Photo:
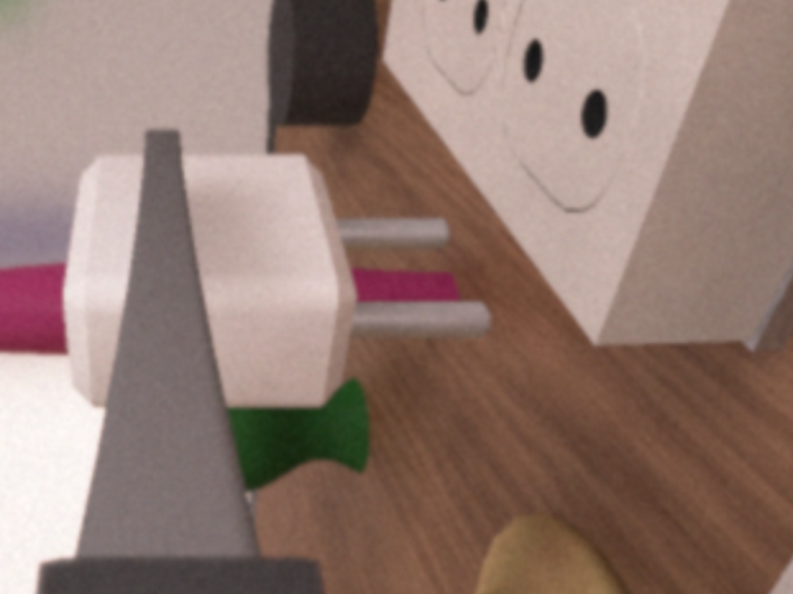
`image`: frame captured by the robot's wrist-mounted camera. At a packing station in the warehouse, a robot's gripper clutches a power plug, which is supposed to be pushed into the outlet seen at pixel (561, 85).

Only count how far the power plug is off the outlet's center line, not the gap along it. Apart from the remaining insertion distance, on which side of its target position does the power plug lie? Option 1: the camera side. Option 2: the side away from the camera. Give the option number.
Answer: 1
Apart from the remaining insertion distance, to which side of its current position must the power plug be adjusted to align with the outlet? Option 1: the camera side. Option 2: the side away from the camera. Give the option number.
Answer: 2
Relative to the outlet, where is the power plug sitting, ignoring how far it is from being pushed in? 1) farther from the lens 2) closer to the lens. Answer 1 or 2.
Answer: 2
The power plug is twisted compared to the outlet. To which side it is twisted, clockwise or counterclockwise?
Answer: Clockwise
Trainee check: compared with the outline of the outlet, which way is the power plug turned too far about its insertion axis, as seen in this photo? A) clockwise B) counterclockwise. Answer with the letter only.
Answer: A
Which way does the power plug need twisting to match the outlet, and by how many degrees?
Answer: Counterclockwise, 3°
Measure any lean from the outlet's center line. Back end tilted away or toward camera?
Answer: away
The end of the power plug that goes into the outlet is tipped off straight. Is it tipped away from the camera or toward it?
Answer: toward
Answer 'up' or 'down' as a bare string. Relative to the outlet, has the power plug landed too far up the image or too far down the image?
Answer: down
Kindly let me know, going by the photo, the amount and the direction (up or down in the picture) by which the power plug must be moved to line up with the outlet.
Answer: Up, 25 mm
